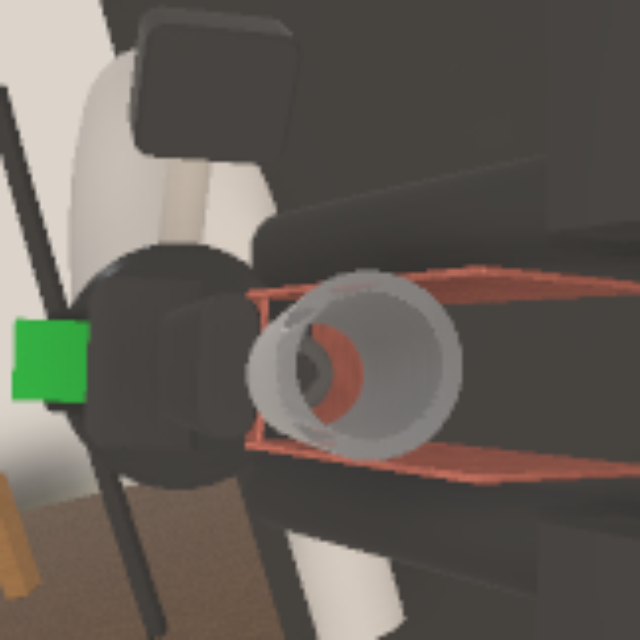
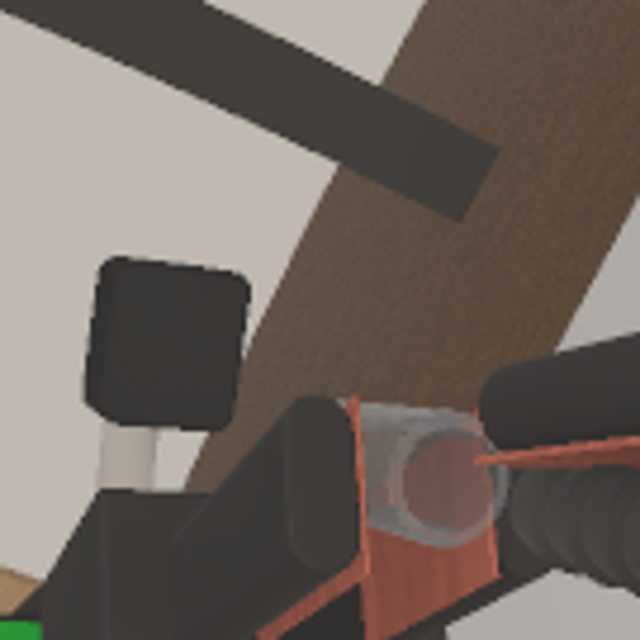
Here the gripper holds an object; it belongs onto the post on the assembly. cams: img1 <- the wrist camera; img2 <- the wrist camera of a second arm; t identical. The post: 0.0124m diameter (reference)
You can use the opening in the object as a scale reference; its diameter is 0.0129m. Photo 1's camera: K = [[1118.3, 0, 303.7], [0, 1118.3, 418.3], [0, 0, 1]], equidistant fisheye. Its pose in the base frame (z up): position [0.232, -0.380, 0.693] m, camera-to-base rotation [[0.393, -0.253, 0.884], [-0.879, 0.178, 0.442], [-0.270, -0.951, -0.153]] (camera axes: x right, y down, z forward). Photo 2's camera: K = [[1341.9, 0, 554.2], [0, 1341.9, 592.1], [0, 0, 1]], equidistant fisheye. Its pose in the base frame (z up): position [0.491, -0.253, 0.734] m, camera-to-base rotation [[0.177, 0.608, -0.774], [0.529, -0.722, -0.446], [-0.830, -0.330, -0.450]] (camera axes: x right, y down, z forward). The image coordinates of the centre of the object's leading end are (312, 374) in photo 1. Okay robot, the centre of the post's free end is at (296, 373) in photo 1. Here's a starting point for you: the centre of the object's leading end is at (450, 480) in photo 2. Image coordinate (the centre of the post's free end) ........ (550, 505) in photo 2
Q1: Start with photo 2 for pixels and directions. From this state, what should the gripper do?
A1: It's lined up and straight, so slide it straight on.
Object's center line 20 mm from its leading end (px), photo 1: (334, 371)
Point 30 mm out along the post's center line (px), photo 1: (316, 375)
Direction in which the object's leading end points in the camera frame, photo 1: [-0.11, -0.02, 0.99]
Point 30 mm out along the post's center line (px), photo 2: (431, 475)
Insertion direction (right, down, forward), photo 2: [0.49, 0.18, -0.85]
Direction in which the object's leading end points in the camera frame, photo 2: [0.51, 0.16, -0.84]
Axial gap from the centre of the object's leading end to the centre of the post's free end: 24.4 mm
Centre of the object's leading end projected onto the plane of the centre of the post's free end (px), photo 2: (550, 505)
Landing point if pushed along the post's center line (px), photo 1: (296, 373)

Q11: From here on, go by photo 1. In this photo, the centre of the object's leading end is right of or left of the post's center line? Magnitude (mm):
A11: 0.0 mm

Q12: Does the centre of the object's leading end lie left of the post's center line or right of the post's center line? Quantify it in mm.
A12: 0.0 mm
